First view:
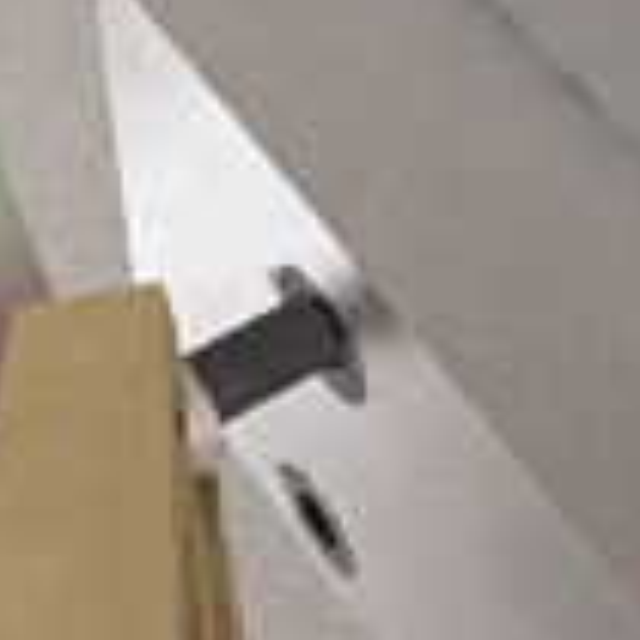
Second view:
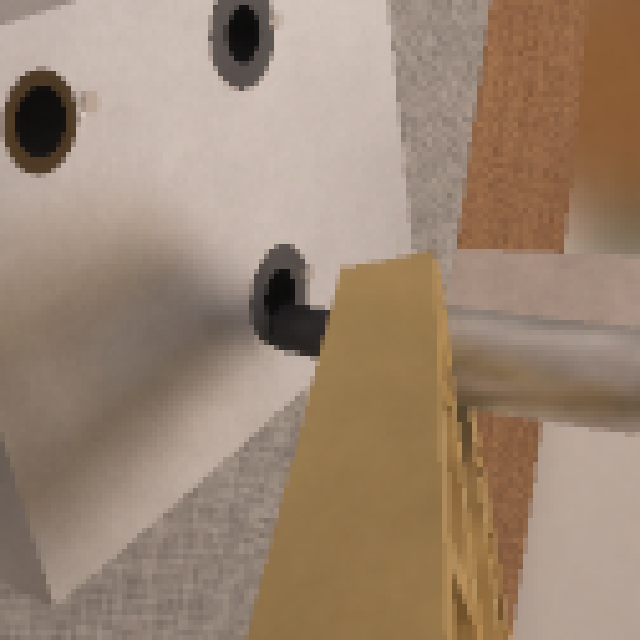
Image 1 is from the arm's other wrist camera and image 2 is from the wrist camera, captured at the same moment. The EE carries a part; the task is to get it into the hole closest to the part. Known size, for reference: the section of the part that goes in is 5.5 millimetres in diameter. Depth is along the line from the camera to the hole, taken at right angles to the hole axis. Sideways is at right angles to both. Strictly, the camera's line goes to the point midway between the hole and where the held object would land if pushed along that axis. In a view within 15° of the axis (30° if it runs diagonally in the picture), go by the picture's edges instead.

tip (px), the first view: (328, 322)
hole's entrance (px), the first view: (321, 335)
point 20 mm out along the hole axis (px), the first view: (67, 470)
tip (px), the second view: (279, 325)
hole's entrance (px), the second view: (280, 294)
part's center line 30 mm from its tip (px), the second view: (535, 367)
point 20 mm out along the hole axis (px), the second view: (444, 320)
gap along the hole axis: 0.2 mm
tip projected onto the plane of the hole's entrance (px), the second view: (278, 325)
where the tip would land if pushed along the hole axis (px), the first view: (330, 320)
